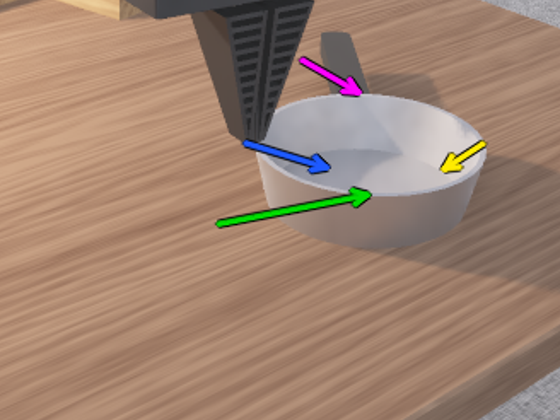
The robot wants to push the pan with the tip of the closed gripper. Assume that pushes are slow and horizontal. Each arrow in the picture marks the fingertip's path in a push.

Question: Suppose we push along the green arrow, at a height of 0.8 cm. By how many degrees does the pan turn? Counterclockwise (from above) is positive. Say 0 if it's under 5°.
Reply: 18
